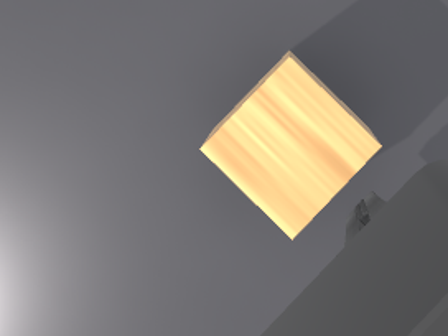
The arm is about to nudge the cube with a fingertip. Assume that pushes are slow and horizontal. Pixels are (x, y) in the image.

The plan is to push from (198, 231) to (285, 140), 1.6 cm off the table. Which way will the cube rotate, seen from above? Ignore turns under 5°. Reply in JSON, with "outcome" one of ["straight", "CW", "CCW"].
{"outcome": "straight"}
